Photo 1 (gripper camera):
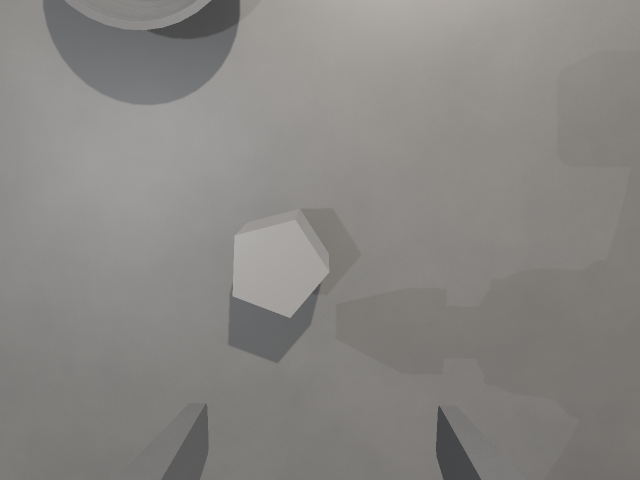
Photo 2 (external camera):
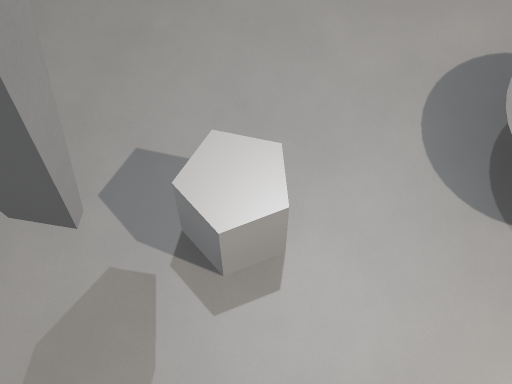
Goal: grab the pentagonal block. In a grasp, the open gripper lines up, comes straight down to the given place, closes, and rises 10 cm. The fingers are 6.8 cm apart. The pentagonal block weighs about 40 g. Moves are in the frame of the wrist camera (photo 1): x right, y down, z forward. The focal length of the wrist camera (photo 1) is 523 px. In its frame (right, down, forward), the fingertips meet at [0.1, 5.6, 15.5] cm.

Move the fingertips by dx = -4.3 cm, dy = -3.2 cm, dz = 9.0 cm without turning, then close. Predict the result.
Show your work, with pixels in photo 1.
Open fingertips: [157, 290] and [302, 291]
Their height above the table: 1.4 cm
Way in: a finger hits the pentagonal block at [299, 306].
Answer: A finger hits the pentagonal block on the way in.
